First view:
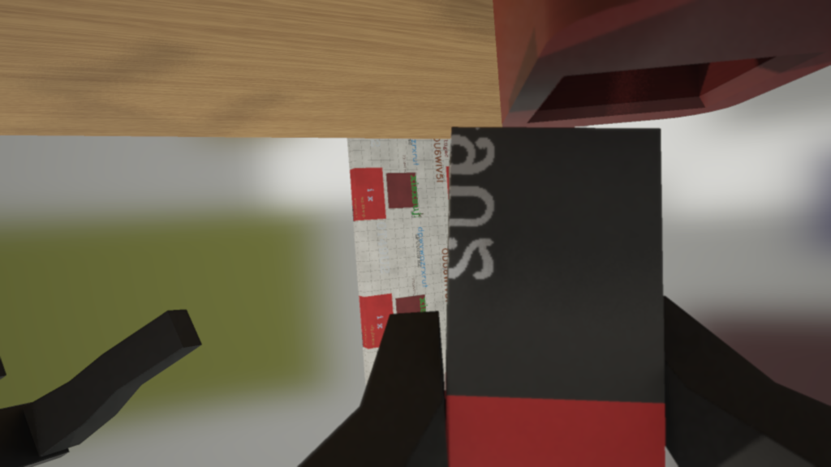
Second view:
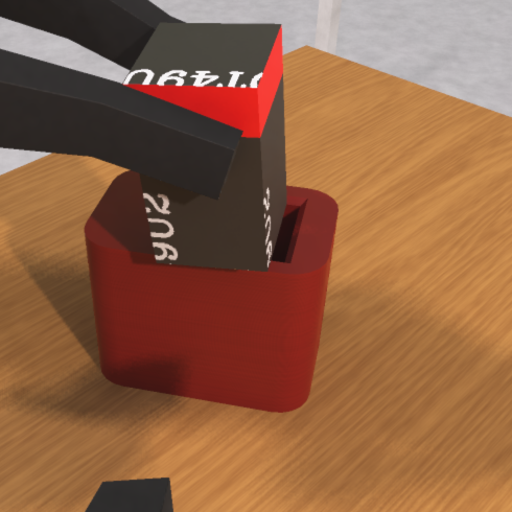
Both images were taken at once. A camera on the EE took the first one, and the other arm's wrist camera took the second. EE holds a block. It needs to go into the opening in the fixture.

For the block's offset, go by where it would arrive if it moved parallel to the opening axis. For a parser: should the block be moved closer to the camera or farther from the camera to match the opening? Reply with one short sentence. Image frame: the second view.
It should be moved farther from the camera.

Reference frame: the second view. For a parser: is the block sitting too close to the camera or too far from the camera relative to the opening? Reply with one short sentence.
It is too close to the camera.

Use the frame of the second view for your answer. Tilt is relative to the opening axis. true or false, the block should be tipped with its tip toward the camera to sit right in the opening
true

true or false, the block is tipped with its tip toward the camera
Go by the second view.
false

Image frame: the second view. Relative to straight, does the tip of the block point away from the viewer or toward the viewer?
away

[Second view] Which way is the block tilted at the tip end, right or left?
Right

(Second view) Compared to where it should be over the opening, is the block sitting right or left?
left

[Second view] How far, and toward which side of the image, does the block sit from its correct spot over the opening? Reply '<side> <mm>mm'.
left 4.8mm

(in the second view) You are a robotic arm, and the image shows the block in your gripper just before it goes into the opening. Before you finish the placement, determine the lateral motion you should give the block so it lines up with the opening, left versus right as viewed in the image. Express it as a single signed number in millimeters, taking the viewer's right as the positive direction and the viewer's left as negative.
+4.8 mm
